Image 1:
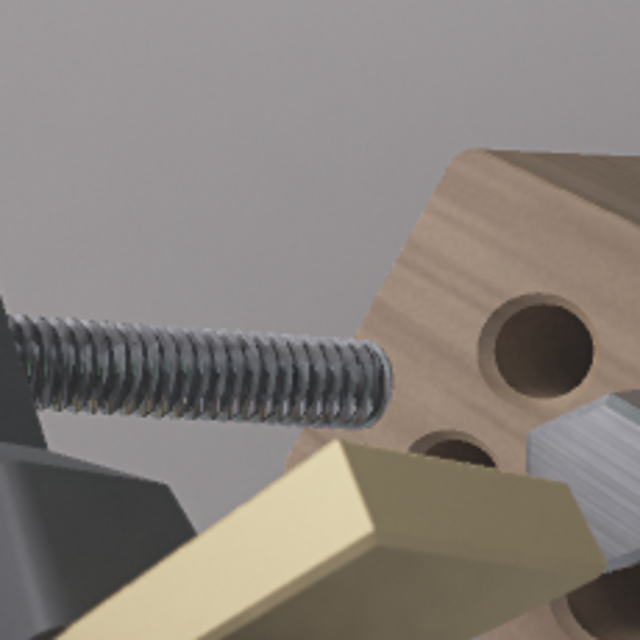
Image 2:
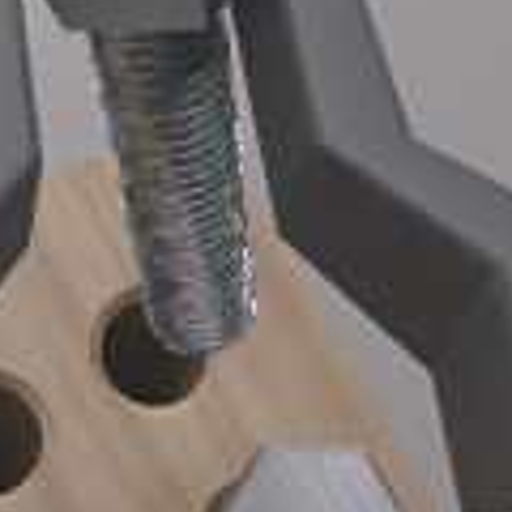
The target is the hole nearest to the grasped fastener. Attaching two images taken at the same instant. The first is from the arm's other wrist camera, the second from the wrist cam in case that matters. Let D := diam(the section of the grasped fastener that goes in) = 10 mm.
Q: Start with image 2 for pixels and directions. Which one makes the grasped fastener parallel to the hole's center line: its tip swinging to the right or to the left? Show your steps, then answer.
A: Tip at (201, 308)
30 mm back along its center line: (173, 134)
If it were straight, that would be at (278, 235)
The difference has a component of 93.7 px to the left
At about 13.22 px/mm, that's 93.7 / 13.22 = 7.1 mm
Its rear end leans asin(7.1 / 30) = 14° that way, so its tip points to the right
So: Left

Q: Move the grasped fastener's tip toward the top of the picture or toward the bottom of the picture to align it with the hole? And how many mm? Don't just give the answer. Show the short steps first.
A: Tip at (201, 308), hole at (156, 350)
Gap along the axis ≈ 31.9 mm
Pushed straight in, it lands at (143, 363)
Its miss has a component of 13.4 px toward the bottom of the picture
Scale that way ≈ 9.58 px/mm
Offset = 13.4 / 9.58 = 1.4 mm
So: 1.4 mm up

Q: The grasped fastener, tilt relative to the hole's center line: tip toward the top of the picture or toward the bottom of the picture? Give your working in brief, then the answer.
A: Tip at (201, 308)
30 mm back along its center line: (173, 134)
If it were straight, that would be at (278, 235)
The difference has a component of 106.6 px toward the top of the picture
At about 12.99 px/mm, that's 106.6 / 12.99 = 8.2 mm
Its rear end leans asin(8.2 / 30) = 16° that way, so its tip points toward the bottom of the picture
So: Down

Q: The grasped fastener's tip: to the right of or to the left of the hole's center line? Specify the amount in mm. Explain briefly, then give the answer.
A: Tip at (201, 308), hole at (156, 350)
Gap along the axis ≈ 31.9 mm
Pushed straight in, it lands at (143, 363)
Its miss has a component of 13.3 px to the left
Scale that way ≈ 9.5 px/mm
Offset = 13.3 / 9.5 = 1.4 mm
So: 1.4 mm left

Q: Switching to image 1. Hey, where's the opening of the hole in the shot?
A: (536, 352)

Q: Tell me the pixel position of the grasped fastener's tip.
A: (365, 385)

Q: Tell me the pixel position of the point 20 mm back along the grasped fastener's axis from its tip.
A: (194, 374)

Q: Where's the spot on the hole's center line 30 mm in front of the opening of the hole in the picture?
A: (380, 366)

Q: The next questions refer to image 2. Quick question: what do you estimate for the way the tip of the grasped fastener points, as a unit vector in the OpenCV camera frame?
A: [0.19, 0.55, 0.81]

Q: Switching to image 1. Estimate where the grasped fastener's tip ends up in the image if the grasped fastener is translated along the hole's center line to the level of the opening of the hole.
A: (531, 368)
